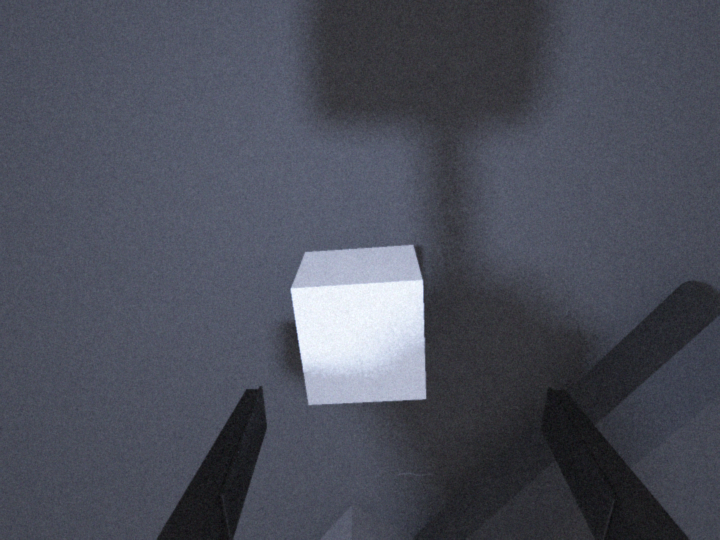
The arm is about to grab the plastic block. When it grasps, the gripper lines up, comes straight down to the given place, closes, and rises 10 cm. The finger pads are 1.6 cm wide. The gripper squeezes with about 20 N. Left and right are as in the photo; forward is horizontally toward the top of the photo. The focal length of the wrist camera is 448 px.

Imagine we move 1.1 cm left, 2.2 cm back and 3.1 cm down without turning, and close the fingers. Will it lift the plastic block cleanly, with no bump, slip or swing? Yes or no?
No

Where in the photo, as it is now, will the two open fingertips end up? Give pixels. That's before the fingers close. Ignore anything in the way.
(259, 399) and (479, 401)
